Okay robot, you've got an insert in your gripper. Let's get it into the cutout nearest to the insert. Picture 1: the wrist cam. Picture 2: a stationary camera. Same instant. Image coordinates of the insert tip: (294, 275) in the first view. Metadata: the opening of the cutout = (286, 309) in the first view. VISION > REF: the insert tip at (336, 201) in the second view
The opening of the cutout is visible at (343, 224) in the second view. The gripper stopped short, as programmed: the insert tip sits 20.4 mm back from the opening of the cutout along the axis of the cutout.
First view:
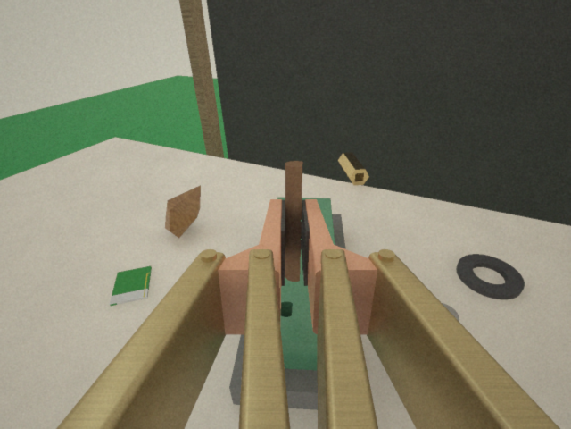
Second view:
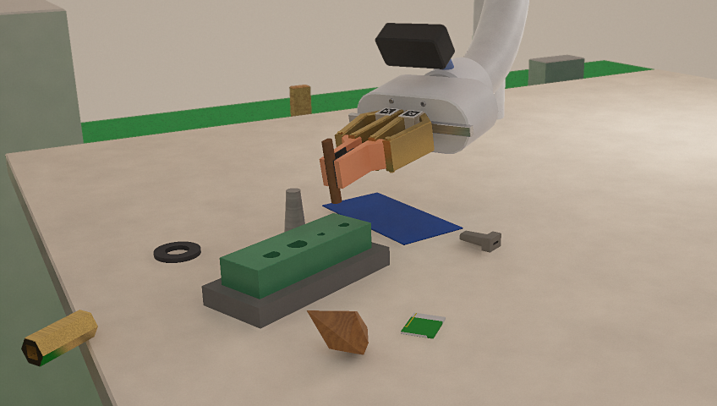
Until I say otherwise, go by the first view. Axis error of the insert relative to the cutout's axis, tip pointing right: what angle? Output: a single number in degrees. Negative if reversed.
-1

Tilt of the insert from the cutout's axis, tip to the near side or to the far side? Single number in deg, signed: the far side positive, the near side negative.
-9

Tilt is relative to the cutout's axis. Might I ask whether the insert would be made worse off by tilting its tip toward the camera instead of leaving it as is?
Yes

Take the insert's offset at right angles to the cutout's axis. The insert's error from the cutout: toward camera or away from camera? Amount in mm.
Away from camera, 2.7 mm.

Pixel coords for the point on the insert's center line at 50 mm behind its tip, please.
(296, 174)

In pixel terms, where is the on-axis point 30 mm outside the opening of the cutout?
(284, 264)

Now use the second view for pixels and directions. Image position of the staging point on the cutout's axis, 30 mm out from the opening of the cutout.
(342, 190)

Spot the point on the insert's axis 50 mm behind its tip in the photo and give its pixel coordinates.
(327, 145)

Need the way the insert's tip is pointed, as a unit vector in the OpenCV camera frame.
[0.13, 0.90, 0.41]

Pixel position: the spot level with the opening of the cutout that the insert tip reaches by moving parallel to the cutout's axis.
(337, 224)

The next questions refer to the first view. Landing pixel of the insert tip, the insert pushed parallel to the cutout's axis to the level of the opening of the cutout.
(294, 304)
